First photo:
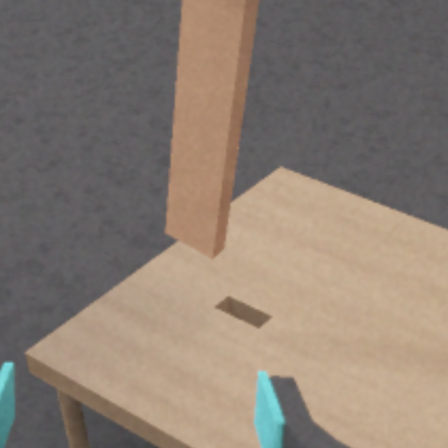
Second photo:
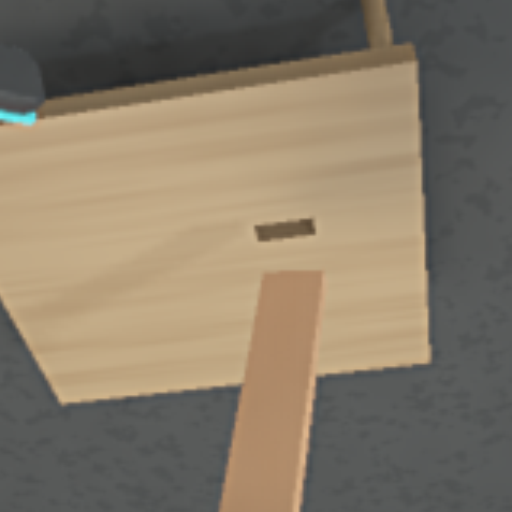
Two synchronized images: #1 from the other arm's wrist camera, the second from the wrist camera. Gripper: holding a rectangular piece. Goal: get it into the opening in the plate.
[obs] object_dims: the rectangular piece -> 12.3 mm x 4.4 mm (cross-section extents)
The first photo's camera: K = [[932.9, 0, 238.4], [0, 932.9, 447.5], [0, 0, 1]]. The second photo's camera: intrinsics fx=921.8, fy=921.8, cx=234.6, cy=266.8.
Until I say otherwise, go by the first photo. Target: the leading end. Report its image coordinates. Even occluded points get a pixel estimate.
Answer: (194, 241)
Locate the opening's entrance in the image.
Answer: (243, 311)
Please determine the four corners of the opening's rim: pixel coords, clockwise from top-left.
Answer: (213, 307), (228, 295), (273, 316), (259, 328)
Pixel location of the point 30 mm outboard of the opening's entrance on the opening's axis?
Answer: (240, 201)
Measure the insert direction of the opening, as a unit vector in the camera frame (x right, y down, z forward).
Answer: [0.02, 0.68, 0.73]
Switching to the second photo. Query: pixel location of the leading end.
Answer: (295, 277)
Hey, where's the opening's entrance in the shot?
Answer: (285, 230)
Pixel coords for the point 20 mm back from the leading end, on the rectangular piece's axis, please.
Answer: (282, 360)
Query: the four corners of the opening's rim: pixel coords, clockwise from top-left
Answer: (254, 225), (313, 217), (316, 234), (258, 242)
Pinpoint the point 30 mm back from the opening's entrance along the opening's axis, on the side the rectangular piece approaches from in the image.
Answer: (291, 333)
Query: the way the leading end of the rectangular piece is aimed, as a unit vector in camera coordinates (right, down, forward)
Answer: [0.16, -0.76, 0.63]
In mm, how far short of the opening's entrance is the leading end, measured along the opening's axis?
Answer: 25.9 mm
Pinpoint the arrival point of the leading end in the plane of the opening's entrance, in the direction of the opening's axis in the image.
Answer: (289, 189)
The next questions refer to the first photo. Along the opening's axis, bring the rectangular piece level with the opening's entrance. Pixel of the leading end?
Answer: (201, 335)
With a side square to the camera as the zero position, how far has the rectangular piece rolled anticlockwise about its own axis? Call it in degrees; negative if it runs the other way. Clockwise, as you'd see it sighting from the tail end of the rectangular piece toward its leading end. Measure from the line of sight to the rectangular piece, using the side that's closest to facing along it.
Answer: -32
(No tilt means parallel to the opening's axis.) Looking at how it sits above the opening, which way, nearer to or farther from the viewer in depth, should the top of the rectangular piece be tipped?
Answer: Away from the viewer
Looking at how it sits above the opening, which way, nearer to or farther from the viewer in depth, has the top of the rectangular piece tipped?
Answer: Toward the viewer
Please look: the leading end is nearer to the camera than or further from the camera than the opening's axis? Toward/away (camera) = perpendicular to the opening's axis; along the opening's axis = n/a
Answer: Nearer
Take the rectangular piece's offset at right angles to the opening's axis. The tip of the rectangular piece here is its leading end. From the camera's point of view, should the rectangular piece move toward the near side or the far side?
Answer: Toward the far side.
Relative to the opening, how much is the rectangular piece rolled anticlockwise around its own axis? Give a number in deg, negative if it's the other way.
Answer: 3
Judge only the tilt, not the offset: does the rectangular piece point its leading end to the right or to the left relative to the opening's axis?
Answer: Left
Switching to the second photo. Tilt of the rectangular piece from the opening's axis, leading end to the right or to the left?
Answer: Right
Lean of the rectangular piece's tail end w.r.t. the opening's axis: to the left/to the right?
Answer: Left
